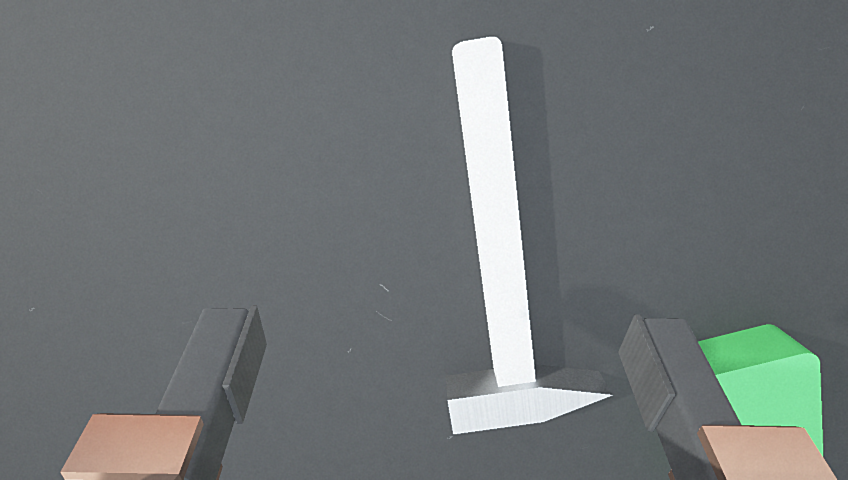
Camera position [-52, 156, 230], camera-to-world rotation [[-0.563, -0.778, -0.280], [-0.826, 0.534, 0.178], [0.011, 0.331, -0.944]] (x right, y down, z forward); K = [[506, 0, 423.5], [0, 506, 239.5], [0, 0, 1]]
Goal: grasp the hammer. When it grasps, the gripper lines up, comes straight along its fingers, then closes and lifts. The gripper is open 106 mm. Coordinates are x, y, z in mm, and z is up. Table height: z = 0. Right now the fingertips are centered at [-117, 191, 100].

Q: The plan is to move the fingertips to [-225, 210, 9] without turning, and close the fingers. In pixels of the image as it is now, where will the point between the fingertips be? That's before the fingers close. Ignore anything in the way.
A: [519, 410]

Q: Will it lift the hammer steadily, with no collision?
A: No
